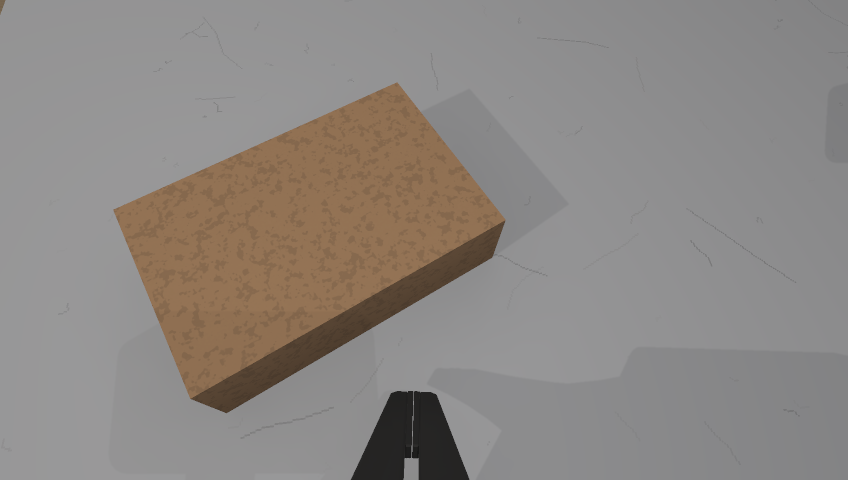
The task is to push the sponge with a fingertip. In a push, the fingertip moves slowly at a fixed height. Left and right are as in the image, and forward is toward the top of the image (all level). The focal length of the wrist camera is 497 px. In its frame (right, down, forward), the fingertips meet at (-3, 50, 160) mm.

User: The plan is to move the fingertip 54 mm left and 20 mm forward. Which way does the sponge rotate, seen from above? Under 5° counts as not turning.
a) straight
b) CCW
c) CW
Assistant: c
